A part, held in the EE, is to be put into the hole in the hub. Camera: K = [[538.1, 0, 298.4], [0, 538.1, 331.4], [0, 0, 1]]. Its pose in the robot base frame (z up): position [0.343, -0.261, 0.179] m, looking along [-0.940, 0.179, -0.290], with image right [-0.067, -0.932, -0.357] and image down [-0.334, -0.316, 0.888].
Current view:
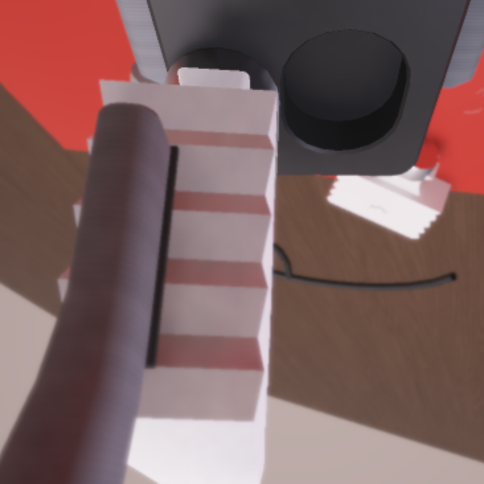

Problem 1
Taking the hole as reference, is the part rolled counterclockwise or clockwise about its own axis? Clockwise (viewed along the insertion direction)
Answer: Clockwise
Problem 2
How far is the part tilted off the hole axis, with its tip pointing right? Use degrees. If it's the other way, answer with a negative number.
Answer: 0
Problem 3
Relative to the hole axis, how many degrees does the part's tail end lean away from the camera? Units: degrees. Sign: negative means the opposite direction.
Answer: -2
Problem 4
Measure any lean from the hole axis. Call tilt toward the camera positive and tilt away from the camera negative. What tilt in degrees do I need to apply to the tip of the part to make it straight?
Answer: +2°
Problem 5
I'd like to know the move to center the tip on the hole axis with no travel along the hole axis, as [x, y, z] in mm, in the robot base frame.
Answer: [-0.3, -18.9, -6.9]
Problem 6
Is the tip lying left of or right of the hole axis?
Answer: Left
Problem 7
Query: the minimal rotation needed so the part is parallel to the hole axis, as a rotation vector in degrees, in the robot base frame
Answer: [0, -2, -1]
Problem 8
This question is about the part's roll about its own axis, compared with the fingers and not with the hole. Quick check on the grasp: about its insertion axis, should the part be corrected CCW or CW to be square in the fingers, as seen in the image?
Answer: CCW
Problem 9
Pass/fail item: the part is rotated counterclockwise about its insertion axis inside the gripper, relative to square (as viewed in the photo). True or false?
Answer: False
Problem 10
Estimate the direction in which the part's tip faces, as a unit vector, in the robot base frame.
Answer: [-0.04, 0.34, -0.94]
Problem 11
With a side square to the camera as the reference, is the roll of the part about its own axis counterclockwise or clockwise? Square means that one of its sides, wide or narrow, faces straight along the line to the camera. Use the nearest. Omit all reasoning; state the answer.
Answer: Counterclockwise
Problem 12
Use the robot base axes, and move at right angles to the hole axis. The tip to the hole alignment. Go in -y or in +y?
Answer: -y
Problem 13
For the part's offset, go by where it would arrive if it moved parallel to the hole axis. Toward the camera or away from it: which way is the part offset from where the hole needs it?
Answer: Away
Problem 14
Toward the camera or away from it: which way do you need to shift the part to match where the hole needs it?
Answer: Toward
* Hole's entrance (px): [343, 101]
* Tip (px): [224, 109]
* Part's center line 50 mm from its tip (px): [198, 395]
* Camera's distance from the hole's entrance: 9.9 cm
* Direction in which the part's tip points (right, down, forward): [0.02, -0.93, 0.37]
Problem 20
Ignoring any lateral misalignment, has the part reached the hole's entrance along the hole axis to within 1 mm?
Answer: Yes
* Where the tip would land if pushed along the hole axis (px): [224, 104]
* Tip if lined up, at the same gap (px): [343, 105]
